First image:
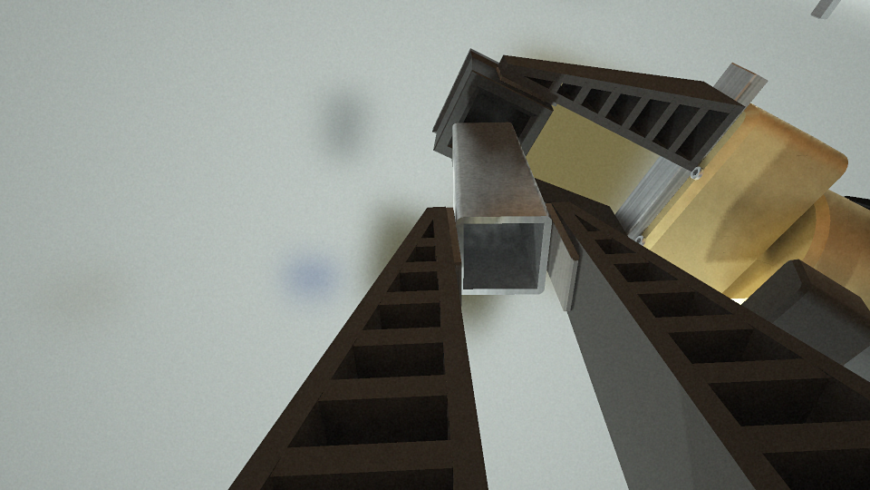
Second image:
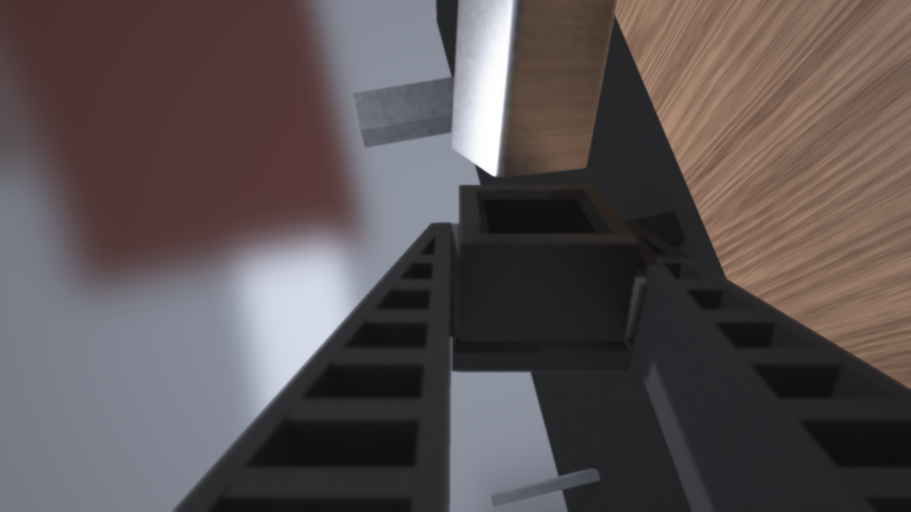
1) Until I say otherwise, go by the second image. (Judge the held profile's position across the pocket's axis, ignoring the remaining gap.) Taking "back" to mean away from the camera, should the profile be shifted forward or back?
forward
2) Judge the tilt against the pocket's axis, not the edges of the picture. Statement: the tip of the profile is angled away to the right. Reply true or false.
false
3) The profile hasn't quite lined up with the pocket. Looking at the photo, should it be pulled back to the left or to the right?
It should be pulled back to the right.
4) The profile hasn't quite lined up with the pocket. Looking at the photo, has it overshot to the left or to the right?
It has overshot to the left.
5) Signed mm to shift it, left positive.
-4.9 mm
